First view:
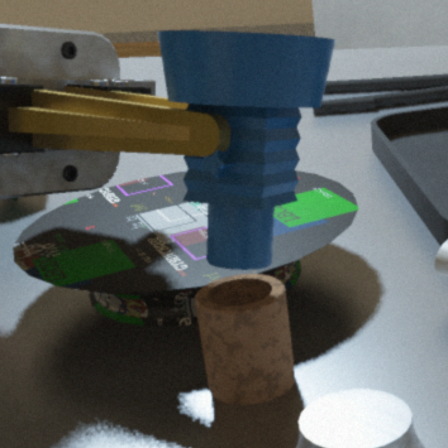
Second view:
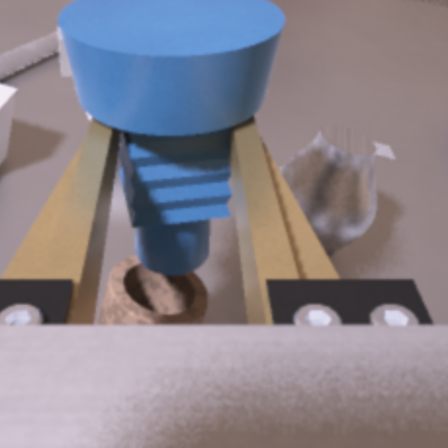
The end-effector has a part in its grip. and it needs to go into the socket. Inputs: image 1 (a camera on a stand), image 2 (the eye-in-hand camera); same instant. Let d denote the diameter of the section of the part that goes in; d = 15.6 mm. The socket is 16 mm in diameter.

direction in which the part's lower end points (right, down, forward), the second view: [0.00, 0.89, 0.46]
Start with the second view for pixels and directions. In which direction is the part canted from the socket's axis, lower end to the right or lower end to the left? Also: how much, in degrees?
14 degrees right
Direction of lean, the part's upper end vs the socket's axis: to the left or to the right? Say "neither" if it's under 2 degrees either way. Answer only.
left
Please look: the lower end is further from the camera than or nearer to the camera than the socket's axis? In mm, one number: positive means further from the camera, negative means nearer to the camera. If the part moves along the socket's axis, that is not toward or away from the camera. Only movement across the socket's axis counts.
1.9
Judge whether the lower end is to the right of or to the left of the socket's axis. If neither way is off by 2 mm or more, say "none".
none
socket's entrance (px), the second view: (159, 287)
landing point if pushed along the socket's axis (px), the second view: (163, 282)
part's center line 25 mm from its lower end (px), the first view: (242, 157)
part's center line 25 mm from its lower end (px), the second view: (172, 149)
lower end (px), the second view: (172, 252)
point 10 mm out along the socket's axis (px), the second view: (170, 250)
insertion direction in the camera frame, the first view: [0.11, 0.90, 0.42]
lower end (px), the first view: (239, 263)
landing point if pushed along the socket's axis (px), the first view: (243, 294)
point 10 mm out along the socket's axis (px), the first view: (234, 253)
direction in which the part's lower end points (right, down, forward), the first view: [-0.04, 0.97, 0.24]
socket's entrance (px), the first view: (239, 291)
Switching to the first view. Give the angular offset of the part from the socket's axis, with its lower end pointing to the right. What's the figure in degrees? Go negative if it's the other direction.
-9
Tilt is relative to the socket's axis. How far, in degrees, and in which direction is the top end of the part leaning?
9° to the right
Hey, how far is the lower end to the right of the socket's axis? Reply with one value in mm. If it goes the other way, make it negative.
0.8
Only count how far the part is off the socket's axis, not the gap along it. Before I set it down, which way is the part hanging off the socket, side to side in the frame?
Right
